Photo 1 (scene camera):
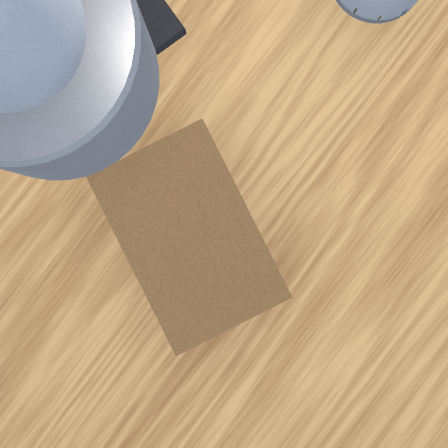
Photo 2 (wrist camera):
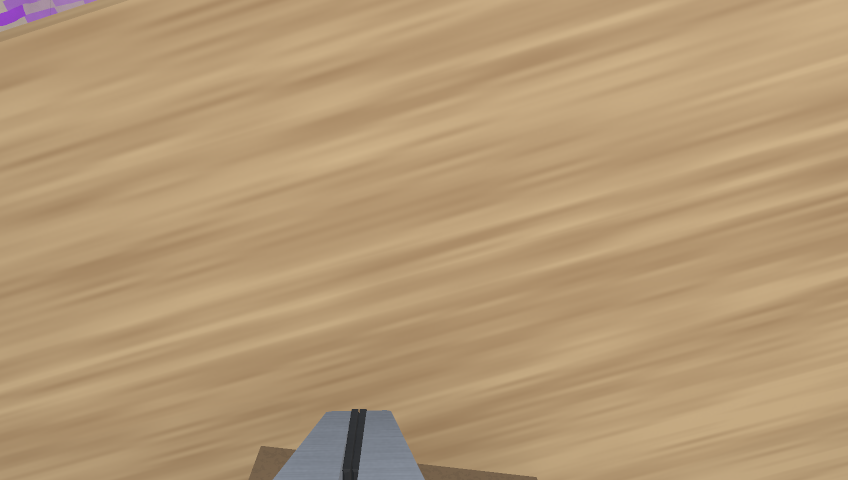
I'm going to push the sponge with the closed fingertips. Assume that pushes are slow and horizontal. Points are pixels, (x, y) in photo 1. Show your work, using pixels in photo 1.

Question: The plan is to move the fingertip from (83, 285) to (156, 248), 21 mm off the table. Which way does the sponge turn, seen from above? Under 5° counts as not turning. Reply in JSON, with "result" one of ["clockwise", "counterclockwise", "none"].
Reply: Center of mass: (190, 236)
Looking along the push, its line passes 2 mm left of the center of mass.
That leaves almost no lever to turn it.
Answer: {"result": "none"}
